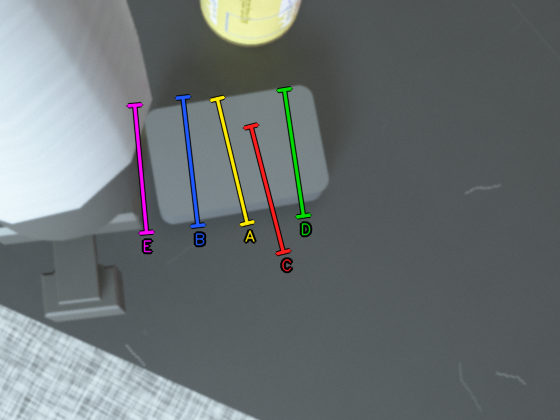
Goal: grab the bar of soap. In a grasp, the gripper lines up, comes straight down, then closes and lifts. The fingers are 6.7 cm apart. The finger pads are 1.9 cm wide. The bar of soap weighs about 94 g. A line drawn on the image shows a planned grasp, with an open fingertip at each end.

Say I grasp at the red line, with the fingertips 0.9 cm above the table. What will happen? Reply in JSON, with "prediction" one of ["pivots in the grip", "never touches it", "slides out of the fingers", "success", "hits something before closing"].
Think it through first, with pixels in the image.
Open fingertips: [251, 126] and [283, 252]
Way in: a finger hits the bar of soap at [265, 114].
Answer: {"prediction": "hits something before closing"}
